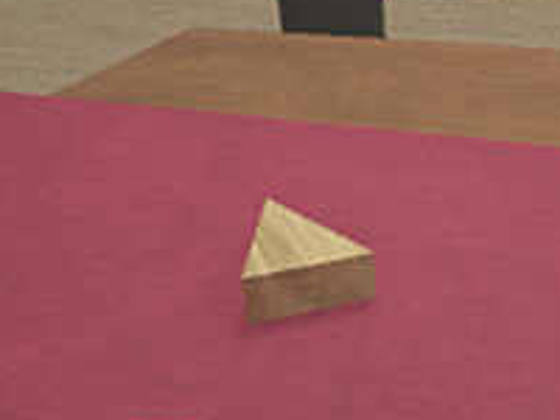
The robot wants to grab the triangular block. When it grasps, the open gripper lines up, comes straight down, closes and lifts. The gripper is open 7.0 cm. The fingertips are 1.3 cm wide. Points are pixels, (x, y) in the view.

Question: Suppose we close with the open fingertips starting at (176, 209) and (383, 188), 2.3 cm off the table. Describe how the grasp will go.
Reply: A finger catches its edge, and pushes it aside.
